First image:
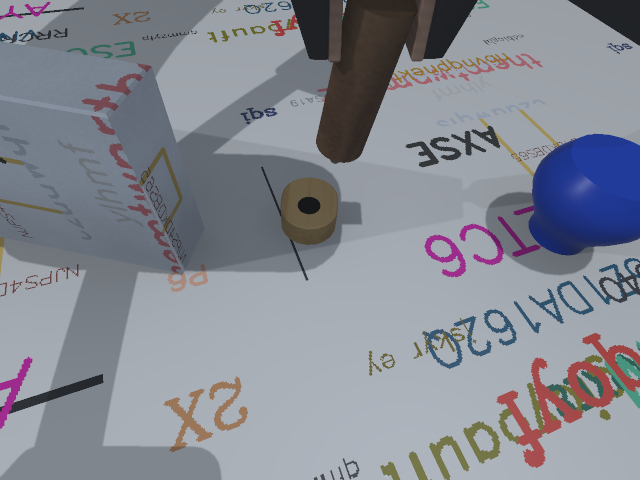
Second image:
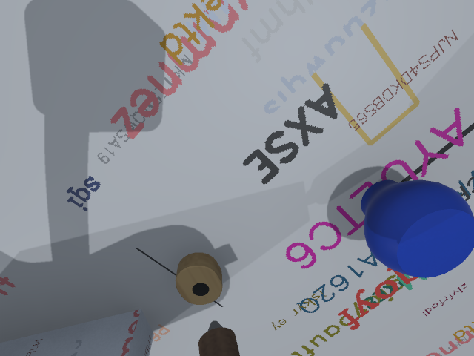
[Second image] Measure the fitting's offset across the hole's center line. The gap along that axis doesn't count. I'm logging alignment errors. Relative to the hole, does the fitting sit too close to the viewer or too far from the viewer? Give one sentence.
It sits too close to the viewer.
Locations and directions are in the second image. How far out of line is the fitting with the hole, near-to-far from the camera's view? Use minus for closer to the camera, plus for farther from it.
-3.5 mm
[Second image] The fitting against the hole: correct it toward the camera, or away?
away
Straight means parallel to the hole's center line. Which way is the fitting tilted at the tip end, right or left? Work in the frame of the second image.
Left
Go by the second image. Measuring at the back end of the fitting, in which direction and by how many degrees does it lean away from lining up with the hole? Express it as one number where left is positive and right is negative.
-9°
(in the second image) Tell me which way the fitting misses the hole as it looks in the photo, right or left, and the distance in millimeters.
Right, 6.0 millimeters
